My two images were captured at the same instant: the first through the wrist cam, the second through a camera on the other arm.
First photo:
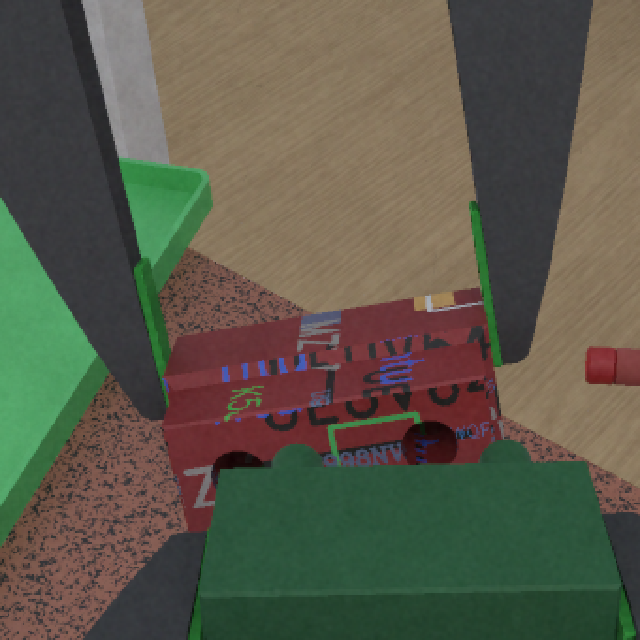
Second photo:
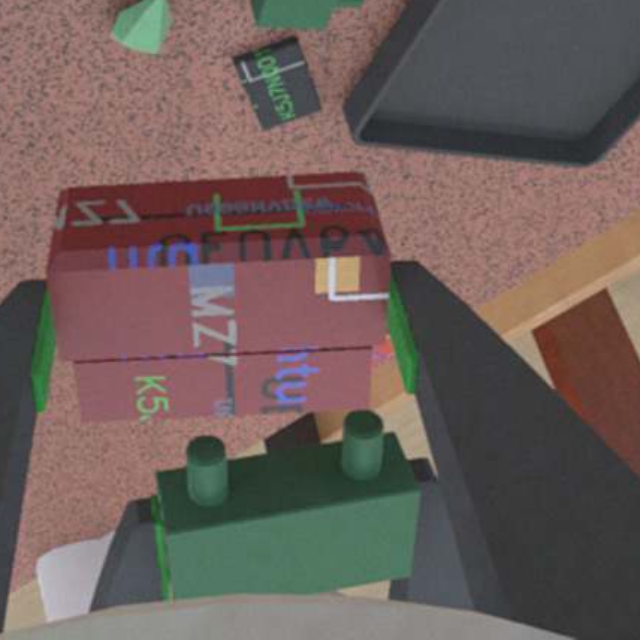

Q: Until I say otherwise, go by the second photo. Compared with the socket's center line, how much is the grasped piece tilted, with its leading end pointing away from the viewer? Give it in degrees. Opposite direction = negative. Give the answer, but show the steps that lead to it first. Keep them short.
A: Leading end at (285, 434)
30 mm back along its center line: (285, 549)
If it were straight, that would be at (286, 559)
The difference has a component of 10.2 px away from the viewer
At about 4.75 px/mm, that's 10.2 / 4.75 = 2.1 mm
Its back end leans asin(2.1 / 30) = 4° that way, so its leading end points toward the viewer
So: -4

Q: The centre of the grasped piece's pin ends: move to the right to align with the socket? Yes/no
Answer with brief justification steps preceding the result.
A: Leading end at (285, 434), socket at (222, 378)
Gap along the axis ≈ 9.5 mm
Pushed straight in, it lands at (284, 389)
Its miss has a component of 61.6 px to the right
Scale that way ≈ 6.53 px/mm
Offset = 61.6 / 6.53 = 9.4 mm
So: no

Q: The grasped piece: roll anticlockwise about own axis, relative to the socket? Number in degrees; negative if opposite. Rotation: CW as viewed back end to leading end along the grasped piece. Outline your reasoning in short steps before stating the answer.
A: Across its leading end, its midline runs from (186, 451) to (382, 418)
Matched to the socket, that would run from (184, 439) to (386, 430)
So it's rolled about 9° clockwise
So: -9

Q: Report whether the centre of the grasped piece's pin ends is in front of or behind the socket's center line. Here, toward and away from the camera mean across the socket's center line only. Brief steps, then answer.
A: The second photo: leading end at (285, 434), socket at (222, 378)
The first photo: leading end at (401, 461), socket at (333, 461)
Let g be the gap along the axis, d the offset away from the second photo's camera, and s the offset to the right in the second photo
s ≈ 9.4 mm
In the second photo it looks 9.1 mm out along the axis: 0.74 g - 0.67 d + 0.03 s = 9.1
In the first photo it looks -0.5 mm out along the axis: 0.45 g + 0.86 d - 0.25 s = -0.5
Solving: g = 9.4 mm, d = -2.8 mm
So: in front

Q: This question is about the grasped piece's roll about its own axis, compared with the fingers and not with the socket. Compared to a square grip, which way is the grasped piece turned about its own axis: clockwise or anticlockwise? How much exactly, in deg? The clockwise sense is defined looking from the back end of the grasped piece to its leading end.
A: clockwise, 2 degrees
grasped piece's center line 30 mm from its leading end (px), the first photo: (408, 609)
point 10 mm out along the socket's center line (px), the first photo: (331, 497)
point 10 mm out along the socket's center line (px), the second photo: (225, 425)
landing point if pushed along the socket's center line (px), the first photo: (399, 428)

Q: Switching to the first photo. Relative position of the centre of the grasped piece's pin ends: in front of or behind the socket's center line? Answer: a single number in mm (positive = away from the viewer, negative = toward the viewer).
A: -4.8

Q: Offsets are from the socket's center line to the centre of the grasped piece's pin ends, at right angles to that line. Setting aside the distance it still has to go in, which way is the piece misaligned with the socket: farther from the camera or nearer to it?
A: Nearer
